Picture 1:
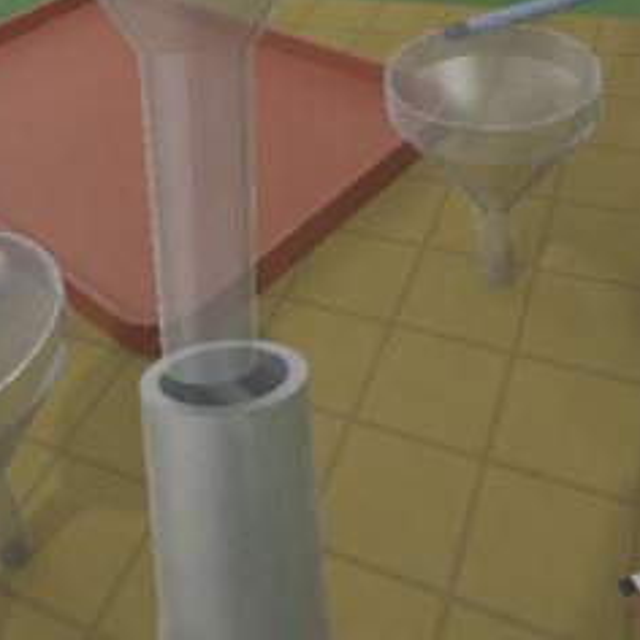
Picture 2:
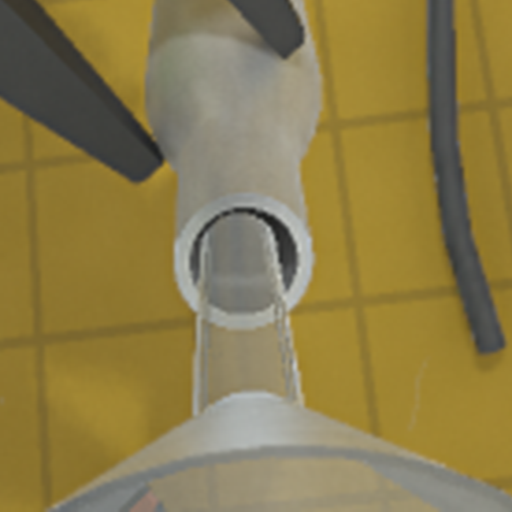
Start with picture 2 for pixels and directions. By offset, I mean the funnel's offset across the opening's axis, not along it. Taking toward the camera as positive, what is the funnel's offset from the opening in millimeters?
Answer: 2.6 mm
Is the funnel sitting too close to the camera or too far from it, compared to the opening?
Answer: Too close
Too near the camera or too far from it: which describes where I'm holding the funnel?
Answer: Too near the camera.
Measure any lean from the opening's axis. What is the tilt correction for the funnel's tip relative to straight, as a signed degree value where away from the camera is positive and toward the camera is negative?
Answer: +4°
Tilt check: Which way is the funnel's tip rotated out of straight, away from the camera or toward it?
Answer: The tip is rotated 4° toward the camera.
